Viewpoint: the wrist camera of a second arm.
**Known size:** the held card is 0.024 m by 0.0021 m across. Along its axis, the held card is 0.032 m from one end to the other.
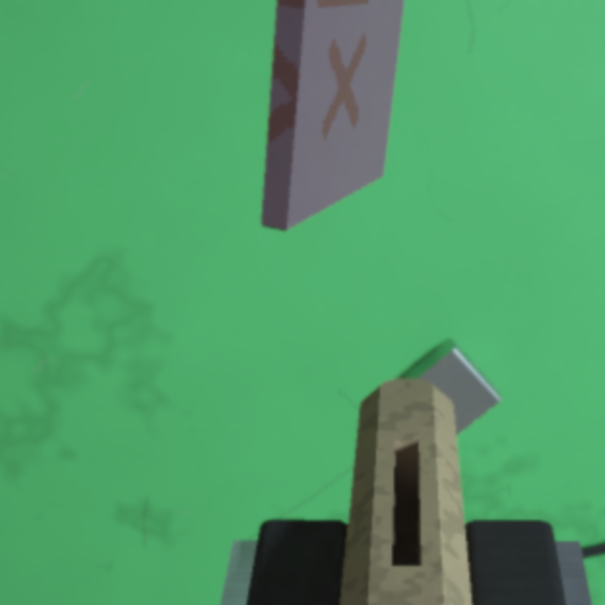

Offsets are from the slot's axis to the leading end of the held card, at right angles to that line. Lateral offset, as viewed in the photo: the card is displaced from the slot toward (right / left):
Left

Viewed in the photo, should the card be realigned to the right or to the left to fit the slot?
Right

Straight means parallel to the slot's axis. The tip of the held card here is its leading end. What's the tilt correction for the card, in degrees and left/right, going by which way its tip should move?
7° right

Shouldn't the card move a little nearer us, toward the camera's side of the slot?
Yes
